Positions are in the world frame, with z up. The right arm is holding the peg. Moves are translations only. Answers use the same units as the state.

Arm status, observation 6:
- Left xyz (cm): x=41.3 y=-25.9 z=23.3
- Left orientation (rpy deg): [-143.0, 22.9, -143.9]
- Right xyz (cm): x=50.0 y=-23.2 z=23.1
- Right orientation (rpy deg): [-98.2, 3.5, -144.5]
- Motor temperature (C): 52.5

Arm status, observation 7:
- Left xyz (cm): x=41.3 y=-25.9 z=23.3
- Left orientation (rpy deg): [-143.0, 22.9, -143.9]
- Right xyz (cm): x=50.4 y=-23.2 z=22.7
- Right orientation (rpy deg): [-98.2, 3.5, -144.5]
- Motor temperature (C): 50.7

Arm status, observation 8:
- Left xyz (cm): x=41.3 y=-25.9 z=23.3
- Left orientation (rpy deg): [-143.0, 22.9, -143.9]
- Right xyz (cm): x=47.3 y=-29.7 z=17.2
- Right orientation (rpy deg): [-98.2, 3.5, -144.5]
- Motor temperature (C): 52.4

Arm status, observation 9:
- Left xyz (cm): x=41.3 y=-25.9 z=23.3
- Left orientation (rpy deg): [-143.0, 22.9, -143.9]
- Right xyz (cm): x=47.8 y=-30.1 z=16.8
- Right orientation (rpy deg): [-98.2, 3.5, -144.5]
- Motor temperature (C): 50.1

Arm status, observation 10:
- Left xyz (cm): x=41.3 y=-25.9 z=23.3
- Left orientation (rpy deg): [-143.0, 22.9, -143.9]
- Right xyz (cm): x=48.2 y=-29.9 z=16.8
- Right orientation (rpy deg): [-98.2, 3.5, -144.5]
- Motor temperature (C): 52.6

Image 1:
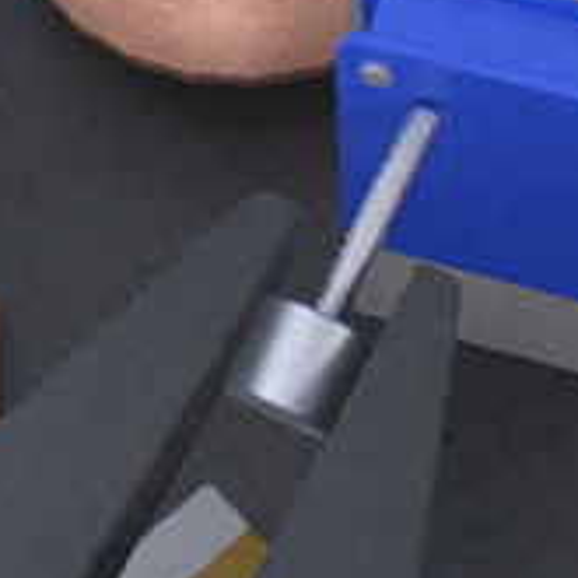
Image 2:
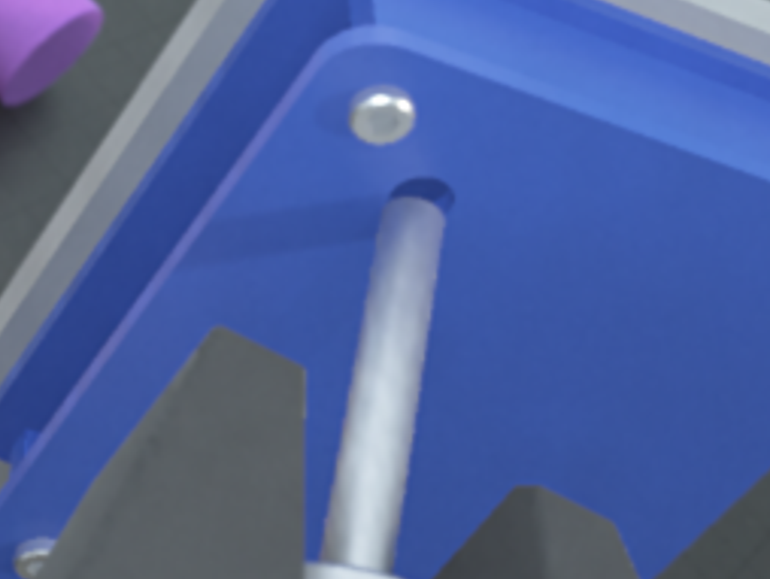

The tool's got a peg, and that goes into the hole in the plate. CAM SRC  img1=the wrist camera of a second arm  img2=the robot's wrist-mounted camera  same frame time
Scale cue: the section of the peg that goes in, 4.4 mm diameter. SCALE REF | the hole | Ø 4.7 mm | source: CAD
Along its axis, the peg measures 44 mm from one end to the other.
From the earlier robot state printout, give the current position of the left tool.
x=41.3 y=-25.9 z=23.3

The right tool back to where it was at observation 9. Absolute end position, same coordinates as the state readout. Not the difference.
x=47.8 y=-30.1 z=16.8
